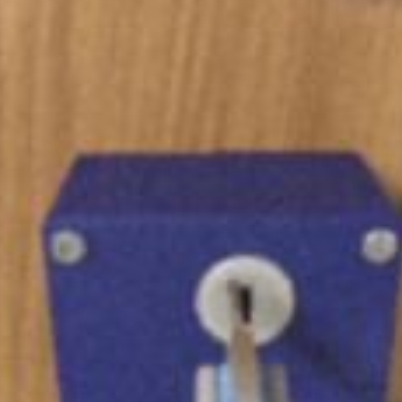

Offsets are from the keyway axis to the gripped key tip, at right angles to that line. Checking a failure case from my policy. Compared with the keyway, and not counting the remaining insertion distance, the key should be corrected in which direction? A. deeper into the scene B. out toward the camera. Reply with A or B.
A
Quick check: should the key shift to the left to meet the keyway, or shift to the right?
It should shift to the right.
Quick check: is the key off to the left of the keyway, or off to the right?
It's off to the left.
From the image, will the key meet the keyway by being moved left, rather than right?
No
